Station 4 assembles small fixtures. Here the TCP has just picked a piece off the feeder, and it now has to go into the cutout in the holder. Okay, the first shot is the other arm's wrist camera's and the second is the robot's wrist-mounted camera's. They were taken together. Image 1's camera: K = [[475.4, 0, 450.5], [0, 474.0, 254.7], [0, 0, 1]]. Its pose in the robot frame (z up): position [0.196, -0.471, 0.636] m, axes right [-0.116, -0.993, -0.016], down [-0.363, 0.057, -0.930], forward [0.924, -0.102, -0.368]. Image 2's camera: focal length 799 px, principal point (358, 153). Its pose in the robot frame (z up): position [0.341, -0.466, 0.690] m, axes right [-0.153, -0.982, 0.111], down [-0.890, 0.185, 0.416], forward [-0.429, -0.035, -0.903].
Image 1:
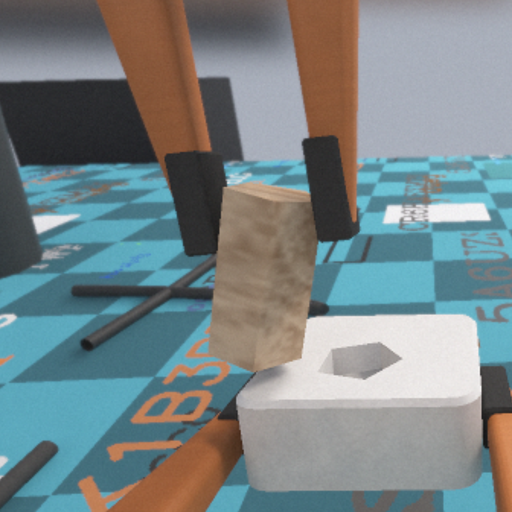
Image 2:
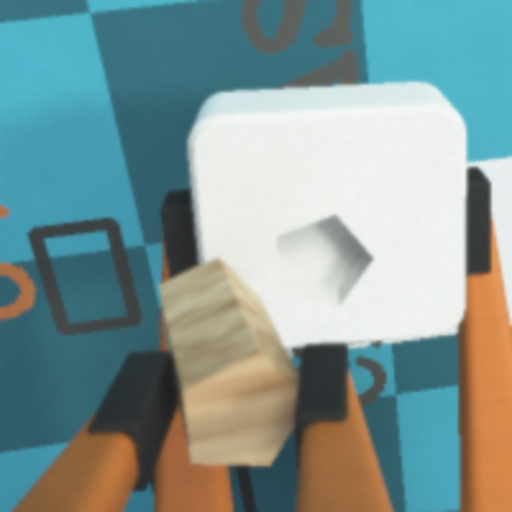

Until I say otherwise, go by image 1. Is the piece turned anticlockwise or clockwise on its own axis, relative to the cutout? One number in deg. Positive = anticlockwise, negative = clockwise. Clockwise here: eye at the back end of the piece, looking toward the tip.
1

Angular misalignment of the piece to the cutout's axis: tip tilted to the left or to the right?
Left

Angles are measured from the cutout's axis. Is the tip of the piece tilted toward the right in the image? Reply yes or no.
no
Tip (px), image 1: (257, 349)
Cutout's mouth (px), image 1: (359, 359)
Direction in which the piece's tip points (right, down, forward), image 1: [-0.20, 0.95, 0.23]
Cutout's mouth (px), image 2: (321, 262)
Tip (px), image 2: (206, 306)
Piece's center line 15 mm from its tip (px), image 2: (223, 355)
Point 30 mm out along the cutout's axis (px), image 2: (333, 368)
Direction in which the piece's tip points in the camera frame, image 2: [-0.32, -0.26, 0.91]
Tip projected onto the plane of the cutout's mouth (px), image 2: (209, 293)
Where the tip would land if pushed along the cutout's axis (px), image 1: (259, 370)

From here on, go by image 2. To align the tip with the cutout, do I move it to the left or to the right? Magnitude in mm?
17.0 mm right

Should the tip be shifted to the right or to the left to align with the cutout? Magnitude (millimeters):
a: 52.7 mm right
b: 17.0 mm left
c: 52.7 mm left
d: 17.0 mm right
d

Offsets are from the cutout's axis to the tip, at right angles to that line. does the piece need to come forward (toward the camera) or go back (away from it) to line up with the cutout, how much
forward, 5.7 mm

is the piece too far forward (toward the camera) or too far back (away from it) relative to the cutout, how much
too far back, 5.7 mm
